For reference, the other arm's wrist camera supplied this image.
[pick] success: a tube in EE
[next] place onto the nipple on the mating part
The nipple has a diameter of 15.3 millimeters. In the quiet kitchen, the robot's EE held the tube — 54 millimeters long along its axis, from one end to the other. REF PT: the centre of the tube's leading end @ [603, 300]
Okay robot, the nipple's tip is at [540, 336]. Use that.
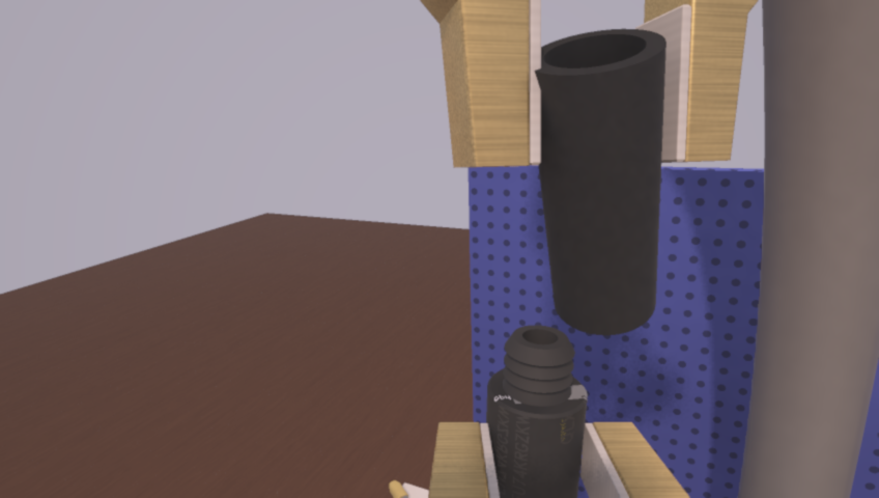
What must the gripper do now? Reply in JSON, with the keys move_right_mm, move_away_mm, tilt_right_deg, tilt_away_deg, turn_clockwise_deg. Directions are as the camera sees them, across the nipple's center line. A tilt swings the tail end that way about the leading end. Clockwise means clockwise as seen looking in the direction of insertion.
{"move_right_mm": -12.7, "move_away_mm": -6.5, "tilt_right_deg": 7, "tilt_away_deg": 22, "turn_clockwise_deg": 0}
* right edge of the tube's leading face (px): [655, 301]
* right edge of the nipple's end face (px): [568, 340]
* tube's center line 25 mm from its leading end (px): [599, 204]
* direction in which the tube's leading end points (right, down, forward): [0.21, 0.79, 0.57]
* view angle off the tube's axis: 47°
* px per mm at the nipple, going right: 4.7
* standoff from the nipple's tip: 7.3 mm
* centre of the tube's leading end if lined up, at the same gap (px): [542, 305]
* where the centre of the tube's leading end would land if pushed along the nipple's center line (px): [600, 331]
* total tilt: 23°
